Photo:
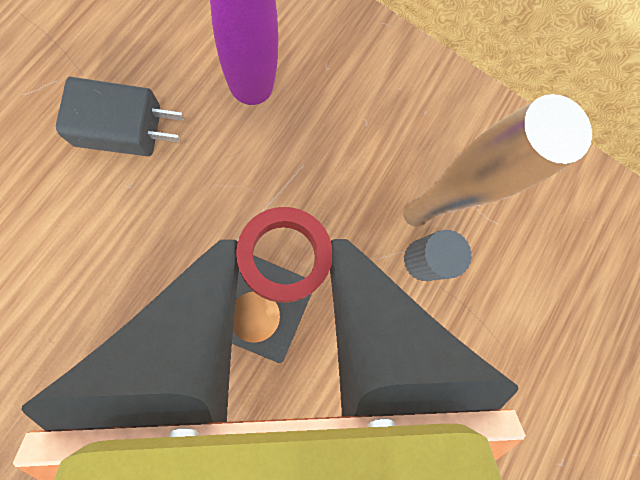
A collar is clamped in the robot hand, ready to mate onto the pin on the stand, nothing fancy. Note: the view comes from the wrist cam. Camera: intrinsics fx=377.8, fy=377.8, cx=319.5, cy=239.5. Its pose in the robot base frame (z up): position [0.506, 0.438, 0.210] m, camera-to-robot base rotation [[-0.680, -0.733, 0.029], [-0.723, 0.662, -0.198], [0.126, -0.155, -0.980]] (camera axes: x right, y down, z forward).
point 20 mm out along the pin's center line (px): [251, 319]
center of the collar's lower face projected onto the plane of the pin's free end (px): [281, 264]
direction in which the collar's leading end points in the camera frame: [-0.15, 0.26, 0.95]
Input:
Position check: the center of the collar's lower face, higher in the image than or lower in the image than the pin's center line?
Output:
higher
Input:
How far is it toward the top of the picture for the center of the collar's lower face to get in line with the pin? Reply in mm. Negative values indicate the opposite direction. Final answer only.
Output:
-19
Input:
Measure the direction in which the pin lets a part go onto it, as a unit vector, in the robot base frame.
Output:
[0.00, 0.00, -1.00]
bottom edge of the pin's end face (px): [254, 342]
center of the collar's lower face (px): [284, 257]
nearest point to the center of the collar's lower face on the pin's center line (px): [250, 320]
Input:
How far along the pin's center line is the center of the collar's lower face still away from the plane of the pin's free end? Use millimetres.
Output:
Hard to tell from nearly end-on: about 19 to 34 mm. A side view would help.
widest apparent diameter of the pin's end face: 52 px
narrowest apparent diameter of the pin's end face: 50 px
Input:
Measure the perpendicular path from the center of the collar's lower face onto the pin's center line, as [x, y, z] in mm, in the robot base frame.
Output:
[-7.4, 20.2, 0.0]
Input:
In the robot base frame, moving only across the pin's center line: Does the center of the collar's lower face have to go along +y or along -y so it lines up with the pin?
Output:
+y
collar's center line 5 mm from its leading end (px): [285, 253]
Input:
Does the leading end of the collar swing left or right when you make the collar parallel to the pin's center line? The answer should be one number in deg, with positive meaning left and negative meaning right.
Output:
-2
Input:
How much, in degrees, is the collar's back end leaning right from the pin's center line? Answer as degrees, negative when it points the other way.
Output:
2
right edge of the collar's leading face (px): [328, 257]
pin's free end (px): [254, 316]
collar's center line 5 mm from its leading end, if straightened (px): [284, 255]
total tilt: 6°
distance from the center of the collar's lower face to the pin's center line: 21 mm
